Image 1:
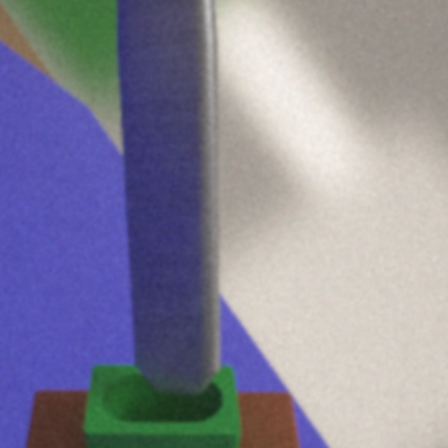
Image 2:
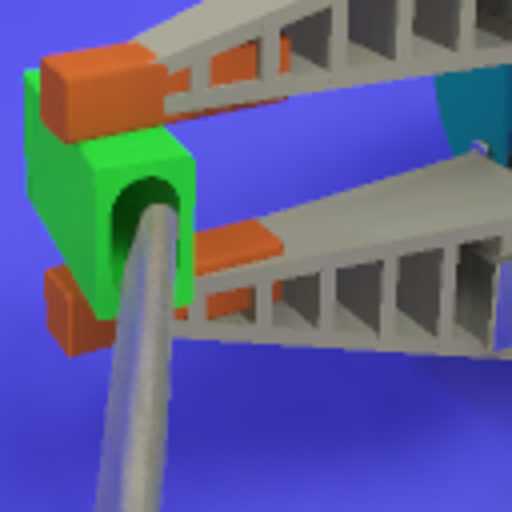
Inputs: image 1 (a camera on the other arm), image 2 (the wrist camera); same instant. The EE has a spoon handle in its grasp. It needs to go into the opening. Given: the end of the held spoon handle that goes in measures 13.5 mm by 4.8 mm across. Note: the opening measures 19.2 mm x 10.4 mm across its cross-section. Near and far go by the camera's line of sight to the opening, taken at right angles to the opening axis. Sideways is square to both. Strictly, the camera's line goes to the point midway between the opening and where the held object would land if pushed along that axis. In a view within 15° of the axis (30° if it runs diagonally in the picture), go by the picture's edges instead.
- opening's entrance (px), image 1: (162, 397)
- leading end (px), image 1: (177, 389)
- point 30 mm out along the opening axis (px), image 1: (163, 233)
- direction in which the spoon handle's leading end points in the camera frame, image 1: [0.04, 0.94, 0.33]
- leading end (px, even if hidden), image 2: (151, 230)
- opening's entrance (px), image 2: (145, 239)
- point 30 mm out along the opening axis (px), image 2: (233, 359)
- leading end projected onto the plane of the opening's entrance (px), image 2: (146, 224)
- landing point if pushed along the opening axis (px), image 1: (177, 398)
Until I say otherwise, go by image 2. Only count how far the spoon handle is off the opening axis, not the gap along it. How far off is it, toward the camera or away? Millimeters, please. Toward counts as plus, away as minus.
+1.9 mm
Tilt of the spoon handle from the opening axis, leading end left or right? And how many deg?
right, 20.7 degrees
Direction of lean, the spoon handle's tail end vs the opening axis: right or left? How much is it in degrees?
left, 20.7 degrees
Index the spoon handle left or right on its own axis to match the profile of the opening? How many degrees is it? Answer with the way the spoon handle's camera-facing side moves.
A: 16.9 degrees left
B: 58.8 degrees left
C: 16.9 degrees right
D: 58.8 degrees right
A
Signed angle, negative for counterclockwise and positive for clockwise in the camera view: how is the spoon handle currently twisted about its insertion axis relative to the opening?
16.9°
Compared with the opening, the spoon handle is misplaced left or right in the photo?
Right
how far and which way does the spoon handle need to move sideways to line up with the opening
1.4 mm left
